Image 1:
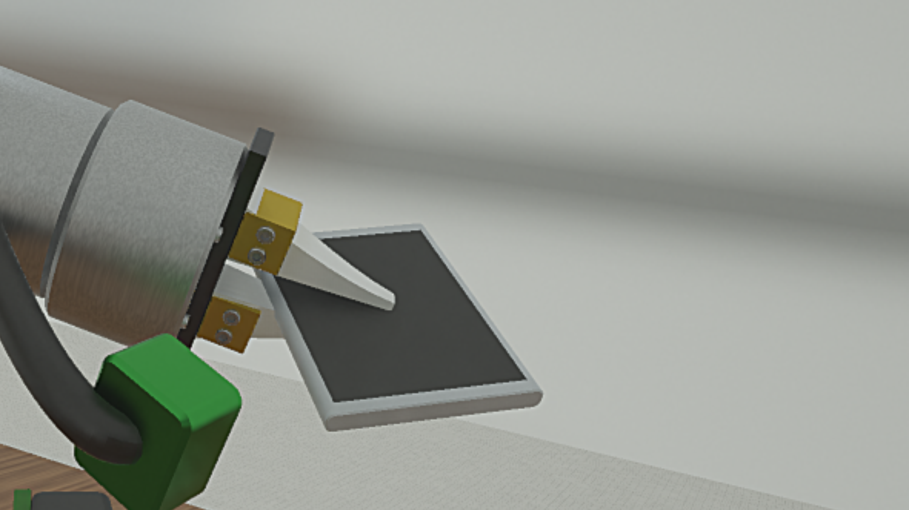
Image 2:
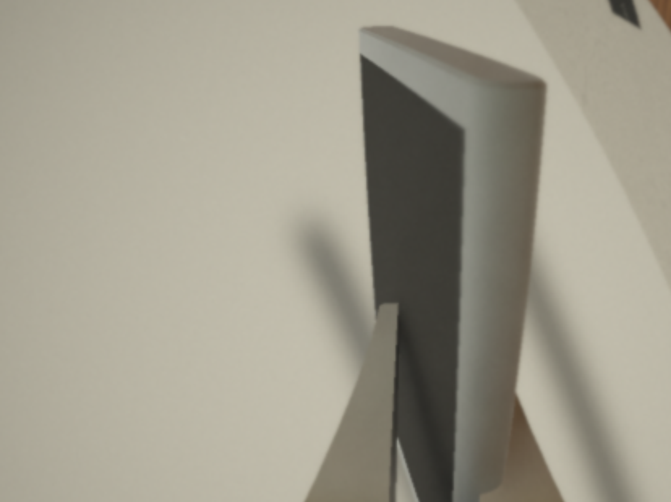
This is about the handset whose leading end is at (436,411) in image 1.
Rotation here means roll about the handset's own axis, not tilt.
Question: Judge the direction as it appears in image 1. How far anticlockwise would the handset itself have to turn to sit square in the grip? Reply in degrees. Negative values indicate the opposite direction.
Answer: -16
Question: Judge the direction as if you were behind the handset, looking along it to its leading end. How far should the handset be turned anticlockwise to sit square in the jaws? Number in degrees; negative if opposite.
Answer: 16
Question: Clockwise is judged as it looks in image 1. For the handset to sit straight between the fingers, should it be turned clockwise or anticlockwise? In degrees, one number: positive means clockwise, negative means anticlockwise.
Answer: 16
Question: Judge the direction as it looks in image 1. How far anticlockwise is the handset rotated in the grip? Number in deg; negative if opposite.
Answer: 16
